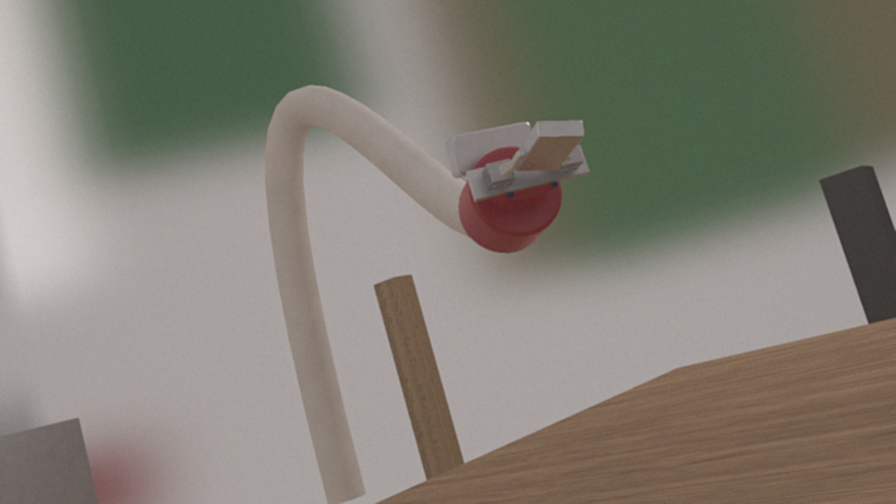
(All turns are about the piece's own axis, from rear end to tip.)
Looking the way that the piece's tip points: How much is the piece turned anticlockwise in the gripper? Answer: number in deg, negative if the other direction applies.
12
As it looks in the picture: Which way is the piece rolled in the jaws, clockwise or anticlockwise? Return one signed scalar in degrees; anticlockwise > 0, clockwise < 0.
-12
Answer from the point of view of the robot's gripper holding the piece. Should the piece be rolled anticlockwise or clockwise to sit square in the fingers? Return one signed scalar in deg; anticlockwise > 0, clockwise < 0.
-12
